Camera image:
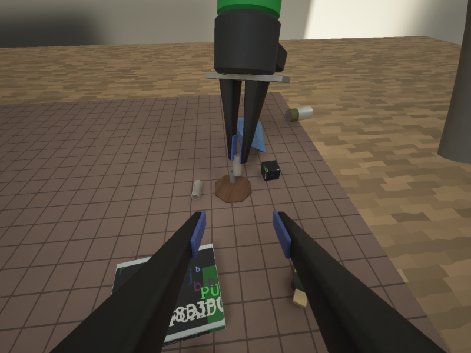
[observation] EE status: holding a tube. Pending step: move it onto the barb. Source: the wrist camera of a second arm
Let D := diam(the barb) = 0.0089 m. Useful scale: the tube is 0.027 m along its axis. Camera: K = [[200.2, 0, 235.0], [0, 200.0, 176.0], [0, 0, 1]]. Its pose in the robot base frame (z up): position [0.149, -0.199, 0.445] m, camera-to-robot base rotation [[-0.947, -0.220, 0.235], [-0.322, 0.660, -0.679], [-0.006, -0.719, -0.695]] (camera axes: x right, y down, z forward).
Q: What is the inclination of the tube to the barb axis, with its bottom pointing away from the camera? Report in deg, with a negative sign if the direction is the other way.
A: -19.7
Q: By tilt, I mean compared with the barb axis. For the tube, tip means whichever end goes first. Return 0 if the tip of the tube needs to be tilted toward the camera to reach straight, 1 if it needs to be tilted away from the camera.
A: 1
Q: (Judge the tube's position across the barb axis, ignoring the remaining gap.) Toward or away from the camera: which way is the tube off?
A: Toward the camera
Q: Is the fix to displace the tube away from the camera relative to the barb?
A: Yes
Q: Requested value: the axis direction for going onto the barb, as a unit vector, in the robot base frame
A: [0.00, 0.00, -1.00]
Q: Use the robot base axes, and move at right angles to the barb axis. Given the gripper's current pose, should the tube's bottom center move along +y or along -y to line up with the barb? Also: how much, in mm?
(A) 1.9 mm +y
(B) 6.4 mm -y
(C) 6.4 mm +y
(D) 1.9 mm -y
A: B
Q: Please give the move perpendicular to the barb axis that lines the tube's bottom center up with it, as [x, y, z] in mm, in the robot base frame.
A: [8.3, -6.4, 0.0]
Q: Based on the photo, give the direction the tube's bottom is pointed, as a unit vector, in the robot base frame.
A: [-0.04, 0.34, -0.94]
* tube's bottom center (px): [236, 174]
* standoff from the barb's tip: 2.0 mm
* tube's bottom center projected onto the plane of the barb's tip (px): [236, 175]
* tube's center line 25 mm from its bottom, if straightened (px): [236, 160]
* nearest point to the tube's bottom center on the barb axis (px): [232, 170]
